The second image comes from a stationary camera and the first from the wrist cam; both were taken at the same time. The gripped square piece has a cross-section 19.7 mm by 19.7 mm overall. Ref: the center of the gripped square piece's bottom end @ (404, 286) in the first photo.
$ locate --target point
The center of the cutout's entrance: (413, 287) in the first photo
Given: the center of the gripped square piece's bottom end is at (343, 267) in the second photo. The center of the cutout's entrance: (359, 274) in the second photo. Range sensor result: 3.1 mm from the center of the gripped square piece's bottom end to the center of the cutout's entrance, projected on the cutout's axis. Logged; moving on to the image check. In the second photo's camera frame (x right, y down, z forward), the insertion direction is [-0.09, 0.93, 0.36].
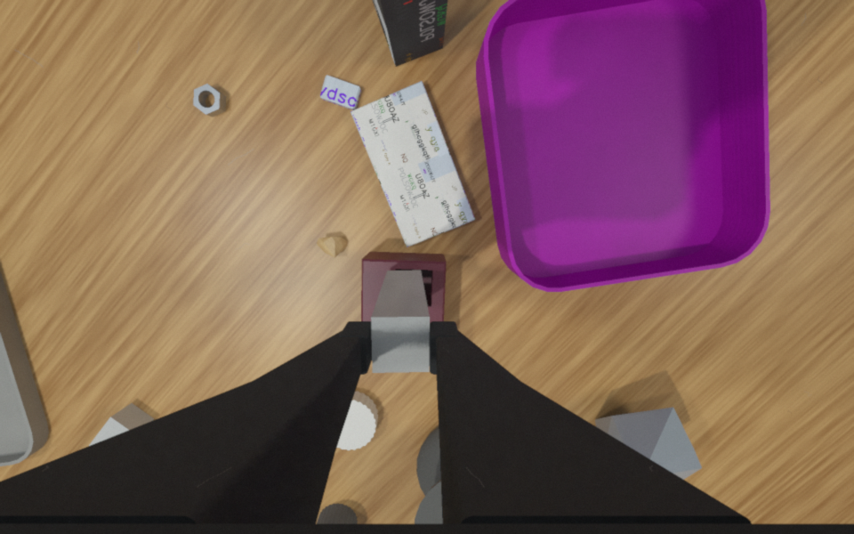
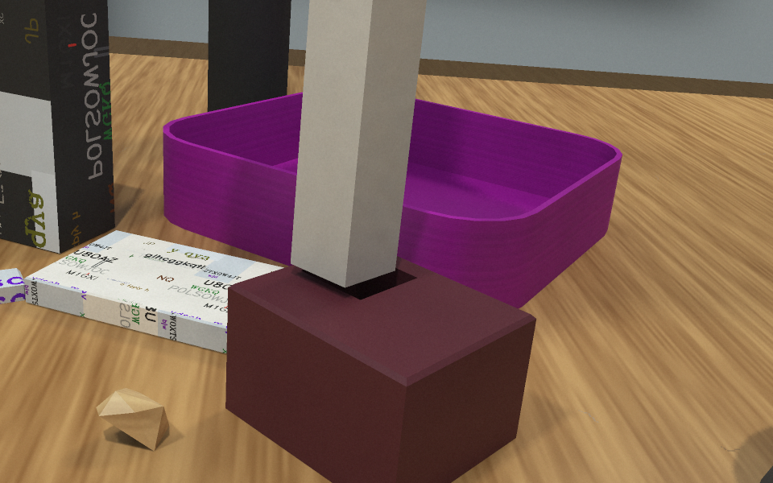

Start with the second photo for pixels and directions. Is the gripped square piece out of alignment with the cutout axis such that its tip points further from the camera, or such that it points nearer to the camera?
Nearer
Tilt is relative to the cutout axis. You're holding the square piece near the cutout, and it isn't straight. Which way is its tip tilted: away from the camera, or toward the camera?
toward
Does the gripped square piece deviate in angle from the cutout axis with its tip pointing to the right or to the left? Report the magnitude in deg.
1° left
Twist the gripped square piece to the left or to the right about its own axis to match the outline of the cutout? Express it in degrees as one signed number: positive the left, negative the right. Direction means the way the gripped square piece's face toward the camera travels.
2
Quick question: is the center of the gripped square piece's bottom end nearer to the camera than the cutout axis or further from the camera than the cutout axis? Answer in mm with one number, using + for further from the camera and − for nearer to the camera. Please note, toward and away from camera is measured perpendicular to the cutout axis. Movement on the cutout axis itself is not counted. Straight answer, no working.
-3.2
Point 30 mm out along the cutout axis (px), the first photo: (411, 299)
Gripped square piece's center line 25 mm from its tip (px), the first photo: (403, 296)
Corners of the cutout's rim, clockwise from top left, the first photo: (395, 268), (432, 270), (431, 306), (394, 305)
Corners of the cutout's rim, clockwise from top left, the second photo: (300, 270), (358, 251), (417, 277), (360, 300)
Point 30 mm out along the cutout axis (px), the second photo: (368, 168)
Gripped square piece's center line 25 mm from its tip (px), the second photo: (351, 176)
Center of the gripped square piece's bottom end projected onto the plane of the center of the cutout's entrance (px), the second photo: (342, 277)
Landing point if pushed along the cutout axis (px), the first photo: (404, 285)
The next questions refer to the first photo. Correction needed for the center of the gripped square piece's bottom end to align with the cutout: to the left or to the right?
Right
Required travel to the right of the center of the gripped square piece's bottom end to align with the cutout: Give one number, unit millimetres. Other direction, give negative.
5.4
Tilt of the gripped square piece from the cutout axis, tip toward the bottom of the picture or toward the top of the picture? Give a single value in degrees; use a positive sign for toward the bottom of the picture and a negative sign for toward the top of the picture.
1
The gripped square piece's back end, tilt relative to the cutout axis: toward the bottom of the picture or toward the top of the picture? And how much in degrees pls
1° up
